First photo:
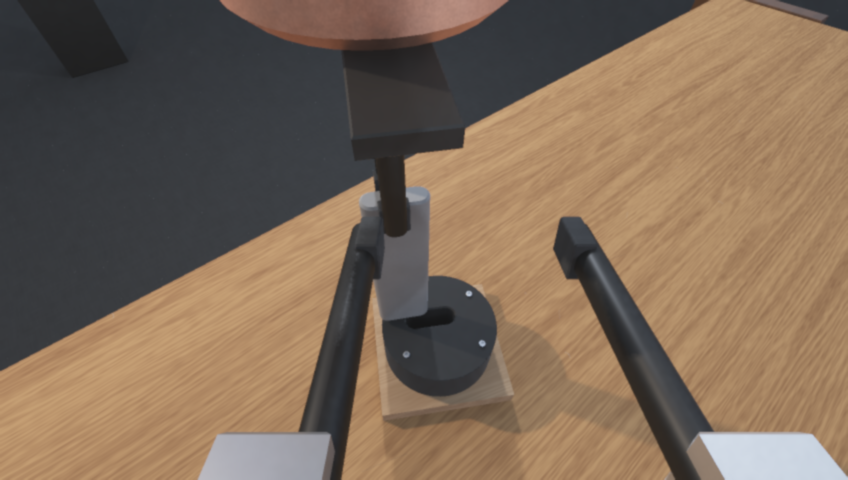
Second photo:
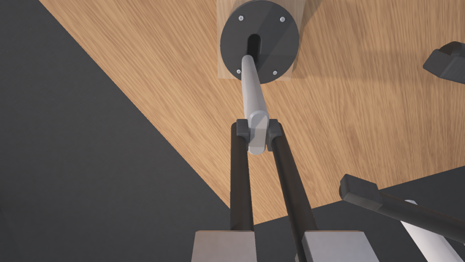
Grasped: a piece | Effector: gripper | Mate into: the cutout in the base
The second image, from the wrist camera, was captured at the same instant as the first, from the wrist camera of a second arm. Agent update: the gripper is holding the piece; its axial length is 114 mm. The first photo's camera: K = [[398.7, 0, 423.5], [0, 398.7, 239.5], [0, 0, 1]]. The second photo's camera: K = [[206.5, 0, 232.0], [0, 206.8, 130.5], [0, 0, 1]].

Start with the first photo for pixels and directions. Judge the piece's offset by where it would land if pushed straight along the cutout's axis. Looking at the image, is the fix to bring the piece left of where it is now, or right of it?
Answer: The fix is to bring it right.
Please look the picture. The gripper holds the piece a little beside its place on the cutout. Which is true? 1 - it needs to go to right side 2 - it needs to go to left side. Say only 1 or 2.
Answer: 1
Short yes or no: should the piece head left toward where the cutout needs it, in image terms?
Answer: No
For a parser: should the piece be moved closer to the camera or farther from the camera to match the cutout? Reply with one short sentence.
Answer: It should be moved closer to the camera.
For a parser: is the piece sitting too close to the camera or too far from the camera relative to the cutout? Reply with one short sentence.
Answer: It is too far from the camera.
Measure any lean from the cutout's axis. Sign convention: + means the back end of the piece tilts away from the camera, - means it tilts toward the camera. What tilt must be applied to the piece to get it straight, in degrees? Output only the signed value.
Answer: +2.2
